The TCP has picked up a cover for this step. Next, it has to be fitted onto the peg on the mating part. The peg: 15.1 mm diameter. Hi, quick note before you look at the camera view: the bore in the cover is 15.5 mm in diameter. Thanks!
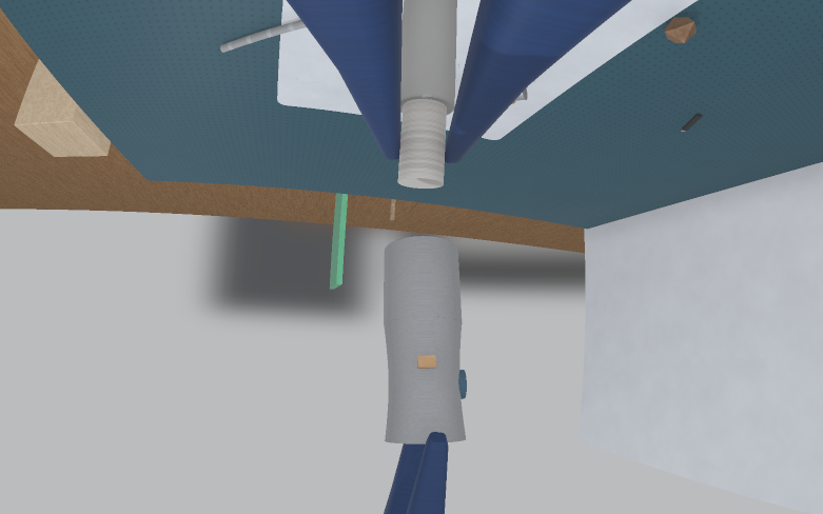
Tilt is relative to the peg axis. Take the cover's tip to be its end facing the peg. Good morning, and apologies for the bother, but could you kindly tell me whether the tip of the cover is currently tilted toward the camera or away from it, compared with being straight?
Away
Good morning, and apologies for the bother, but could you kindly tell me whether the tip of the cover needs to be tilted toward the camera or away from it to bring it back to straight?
Toward
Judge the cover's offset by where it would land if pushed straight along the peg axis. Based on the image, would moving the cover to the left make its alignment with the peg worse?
No
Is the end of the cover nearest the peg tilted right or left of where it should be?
left
